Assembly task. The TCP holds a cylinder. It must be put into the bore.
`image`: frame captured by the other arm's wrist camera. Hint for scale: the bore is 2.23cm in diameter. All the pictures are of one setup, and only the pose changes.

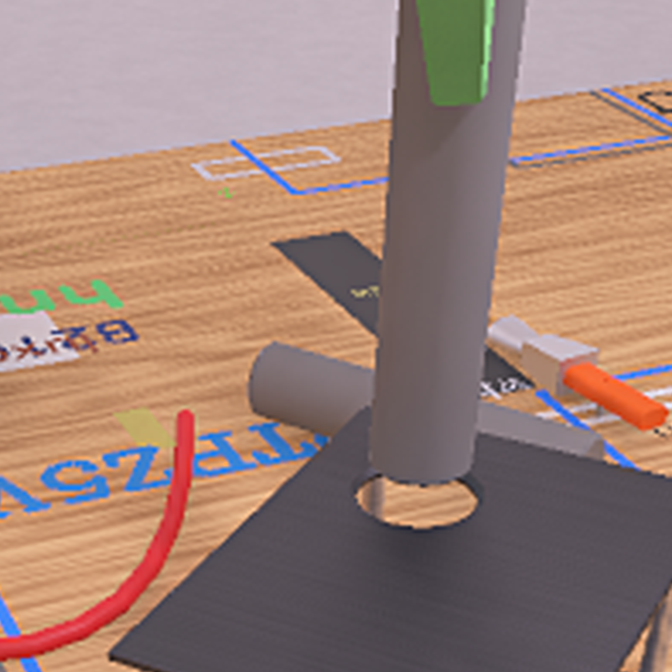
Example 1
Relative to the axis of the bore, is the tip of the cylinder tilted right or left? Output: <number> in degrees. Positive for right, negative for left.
0
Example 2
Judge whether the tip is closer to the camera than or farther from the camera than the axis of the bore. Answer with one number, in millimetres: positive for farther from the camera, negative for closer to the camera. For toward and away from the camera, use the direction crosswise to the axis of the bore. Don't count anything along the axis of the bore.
0.0
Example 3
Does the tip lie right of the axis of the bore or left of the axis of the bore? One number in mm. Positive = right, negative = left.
0.0
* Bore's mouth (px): (417, 492)
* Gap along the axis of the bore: 5.4 mm

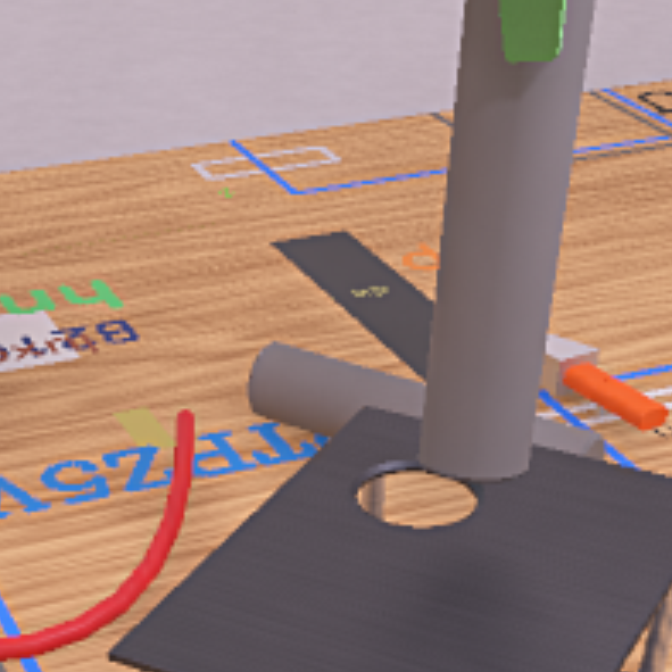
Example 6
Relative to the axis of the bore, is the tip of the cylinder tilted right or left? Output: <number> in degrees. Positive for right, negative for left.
0
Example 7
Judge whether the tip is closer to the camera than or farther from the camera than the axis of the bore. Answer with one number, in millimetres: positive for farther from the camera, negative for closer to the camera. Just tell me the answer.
-15.2
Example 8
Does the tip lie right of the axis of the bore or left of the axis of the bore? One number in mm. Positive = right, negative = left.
9.3
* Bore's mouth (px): (417, 492)
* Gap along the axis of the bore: 13.1 mm

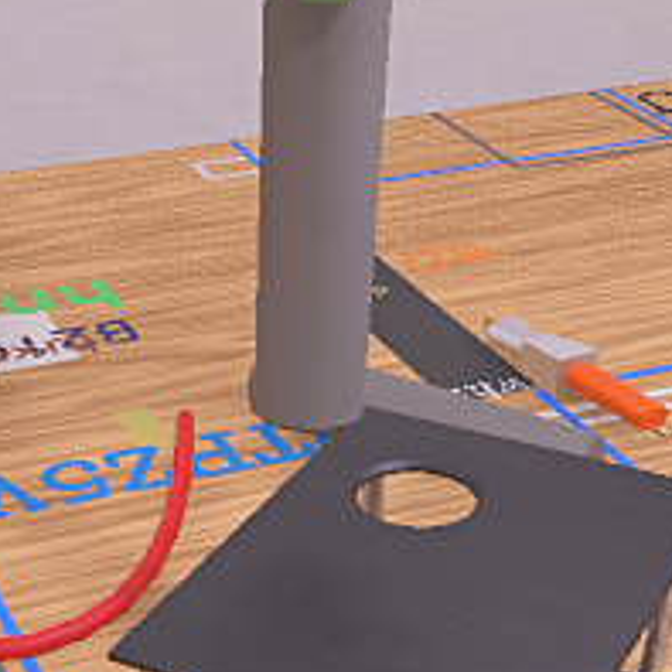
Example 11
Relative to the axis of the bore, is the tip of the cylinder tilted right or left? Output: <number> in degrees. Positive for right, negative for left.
0
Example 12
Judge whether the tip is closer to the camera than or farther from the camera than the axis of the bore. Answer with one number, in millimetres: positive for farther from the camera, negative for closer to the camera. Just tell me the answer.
-11.6
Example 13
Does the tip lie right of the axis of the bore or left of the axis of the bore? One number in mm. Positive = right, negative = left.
-20.2
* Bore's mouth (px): (417, 492)
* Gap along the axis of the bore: 19.4 mm
